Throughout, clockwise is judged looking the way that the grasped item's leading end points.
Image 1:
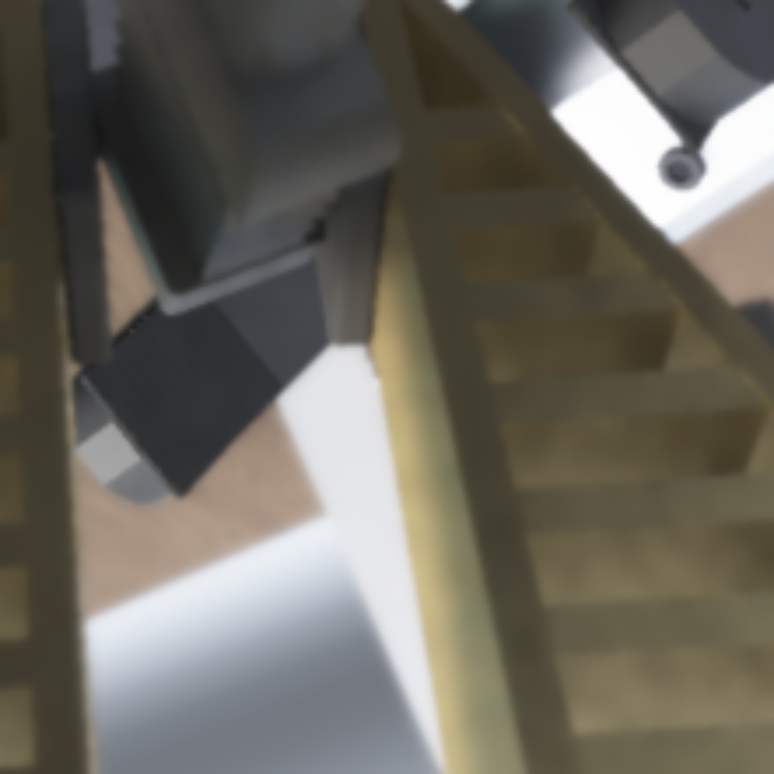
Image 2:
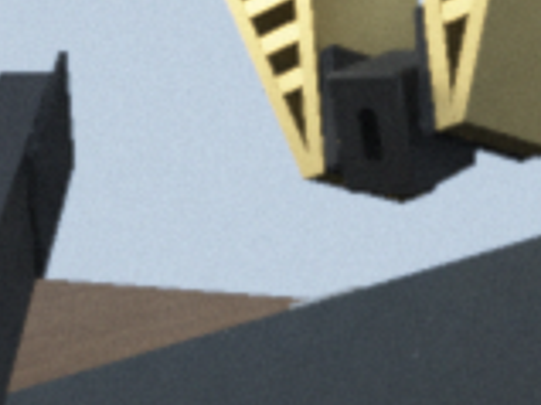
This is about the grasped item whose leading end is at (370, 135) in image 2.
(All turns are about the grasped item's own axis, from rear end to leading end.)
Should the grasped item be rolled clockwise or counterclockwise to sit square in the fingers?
Clockwise
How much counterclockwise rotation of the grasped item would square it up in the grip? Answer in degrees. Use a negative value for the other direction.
-17
